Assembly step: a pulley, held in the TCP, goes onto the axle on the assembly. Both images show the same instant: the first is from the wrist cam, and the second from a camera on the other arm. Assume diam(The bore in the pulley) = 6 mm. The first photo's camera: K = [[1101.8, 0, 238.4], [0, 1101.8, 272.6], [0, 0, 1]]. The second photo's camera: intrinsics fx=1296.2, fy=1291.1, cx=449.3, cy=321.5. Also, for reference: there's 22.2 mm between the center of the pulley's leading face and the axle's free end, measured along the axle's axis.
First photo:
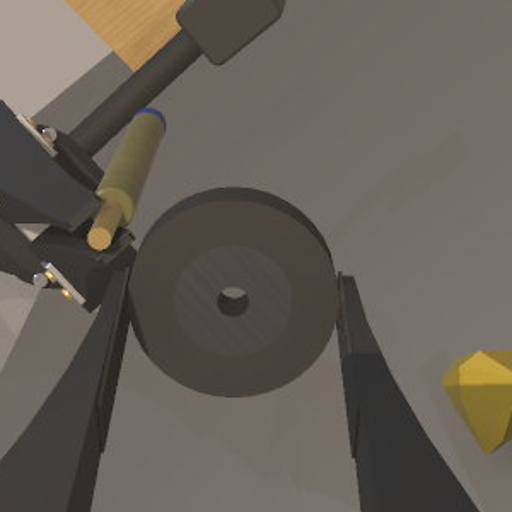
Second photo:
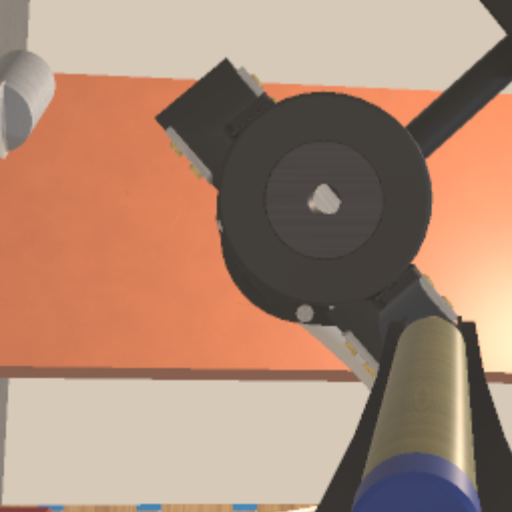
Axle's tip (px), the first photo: (99,238)
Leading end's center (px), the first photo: (234,283)
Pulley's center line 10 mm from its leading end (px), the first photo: (233,301)
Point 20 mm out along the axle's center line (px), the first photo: (85,269)
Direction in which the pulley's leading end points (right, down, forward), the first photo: [0.01, -0.33, 0.94]
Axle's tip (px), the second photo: (433,330)
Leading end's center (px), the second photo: (324,200)
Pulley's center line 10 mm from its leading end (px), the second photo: (329,198)
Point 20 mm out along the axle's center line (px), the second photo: (434,315)
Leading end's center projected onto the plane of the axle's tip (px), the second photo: (311,205)
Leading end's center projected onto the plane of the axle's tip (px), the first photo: (235,248)
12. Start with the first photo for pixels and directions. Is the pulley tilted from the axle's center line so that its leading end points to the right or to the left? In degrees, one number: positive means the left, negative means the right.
0.0
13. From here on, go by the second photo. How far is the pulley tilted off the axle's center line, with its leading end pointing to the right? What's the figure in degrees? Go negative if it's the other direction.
0.0
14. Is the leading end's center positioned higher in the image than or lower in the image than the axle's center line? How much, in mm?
Higher, 21.5 mm
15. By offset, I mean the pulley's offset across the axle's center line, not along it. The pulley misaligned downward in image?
No
